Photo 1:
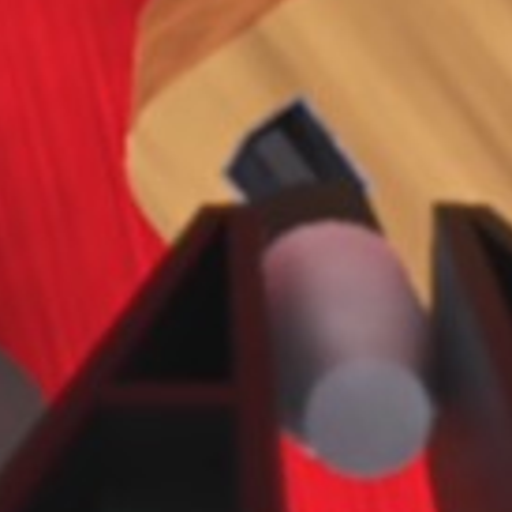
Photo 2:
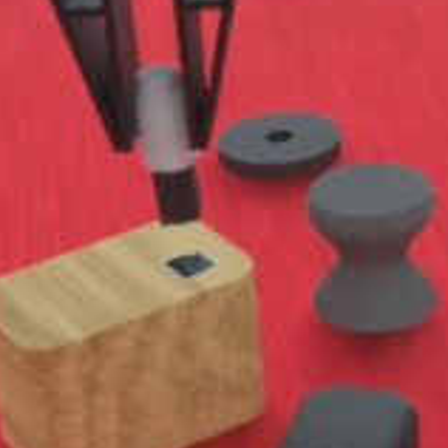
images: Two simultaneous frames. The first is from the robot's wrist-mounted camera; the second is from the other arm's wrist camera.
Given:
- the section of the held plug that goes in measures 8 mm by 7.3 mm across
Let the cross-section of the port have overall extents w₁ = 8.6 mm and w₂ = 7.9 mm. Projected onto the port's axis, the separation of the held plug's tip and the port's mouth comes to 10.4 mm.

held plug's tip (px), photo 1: (308,235)
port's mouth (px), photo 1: (291,172)
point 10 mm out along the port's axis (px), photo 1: (298,221)
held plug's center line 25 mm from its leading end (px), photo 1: (355,382)
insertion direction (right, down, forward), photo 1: [0.00, -0.24, 0.97]
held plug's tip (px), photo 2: (182,215)
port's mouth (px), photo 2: (190,264)
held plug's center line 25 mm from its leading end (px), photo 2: (161,96)
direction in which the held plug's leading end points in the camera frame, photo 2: [0.17, 0.82, 0.55]
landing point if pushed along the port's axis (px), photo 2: (187,262)
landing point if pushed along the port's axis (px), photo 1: (299,183)
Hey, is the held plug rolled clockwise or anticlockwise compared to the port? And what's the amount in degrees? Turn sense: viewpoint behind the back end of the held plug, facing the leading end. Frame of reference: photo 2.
clockwise, 37°
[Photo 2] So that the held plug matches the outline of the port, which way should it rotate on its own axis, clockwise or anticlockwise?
anticlockwise
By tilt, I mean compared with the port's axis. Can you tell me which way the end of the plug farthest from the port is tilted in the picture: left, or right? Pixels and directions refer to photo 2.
Left
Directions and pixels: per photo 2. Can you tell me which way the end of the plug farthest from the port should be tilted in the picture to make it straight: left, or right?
Right
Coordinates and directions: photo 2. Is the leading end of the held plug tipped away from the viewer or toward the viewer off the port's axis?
away
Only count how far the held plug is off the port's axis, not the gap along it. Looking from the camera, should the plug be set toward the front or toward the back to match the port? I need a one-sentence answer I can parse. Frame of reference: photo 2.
It should be set toward the front.
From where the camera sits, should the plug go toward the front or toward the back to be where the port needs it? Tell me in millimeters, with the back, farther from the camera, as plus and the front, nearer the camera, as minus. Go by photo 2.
-1 mm
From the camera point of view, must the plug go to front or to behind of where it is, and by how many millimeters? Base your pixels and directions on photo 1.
To front, 1 mm
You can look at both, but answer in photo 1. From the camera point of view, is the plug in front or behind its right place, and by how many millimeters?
Behind, 1 mm
